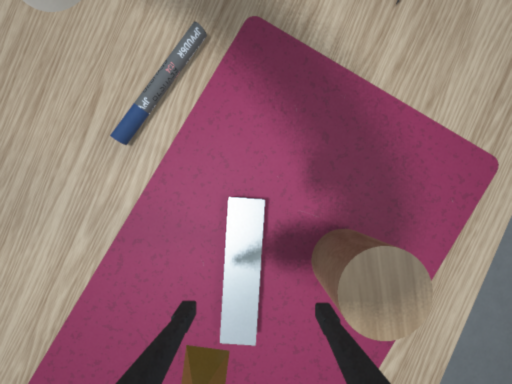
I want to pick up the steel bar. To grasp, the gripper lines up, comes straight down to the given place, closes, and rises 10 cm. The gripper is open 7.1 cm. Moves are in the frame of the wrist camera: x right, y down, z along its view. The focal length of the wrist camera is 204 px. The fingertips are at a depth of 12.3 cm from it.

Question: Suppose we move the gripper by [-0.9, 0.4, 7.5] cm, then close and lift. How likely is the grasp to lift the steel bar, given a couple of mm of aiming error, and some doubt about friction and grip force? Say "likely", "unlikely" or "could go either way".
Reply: could go either way
